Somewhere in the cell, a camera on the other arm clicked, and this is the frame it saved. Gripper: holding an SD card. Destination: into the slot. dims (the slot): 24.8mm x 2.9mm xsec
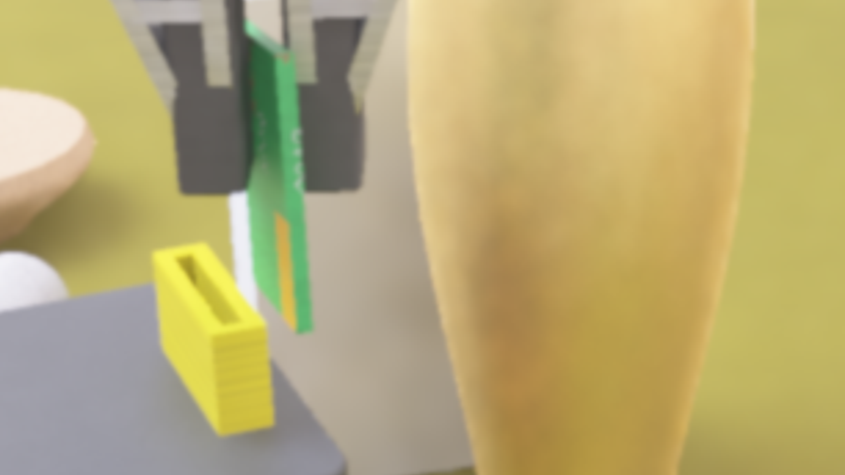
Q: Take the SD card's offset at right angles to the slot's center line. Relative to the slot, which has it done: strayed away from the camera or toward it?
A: toward
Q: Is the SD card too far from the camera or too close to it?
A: Too close to the camera, by 16.8 mm.
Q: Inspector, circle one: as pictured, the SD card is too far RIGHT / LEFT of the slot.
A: Right
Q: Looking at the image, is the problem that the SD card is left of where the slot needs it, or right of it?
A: It's right of it.
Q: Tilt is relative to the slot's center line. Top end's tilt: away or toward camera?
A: away
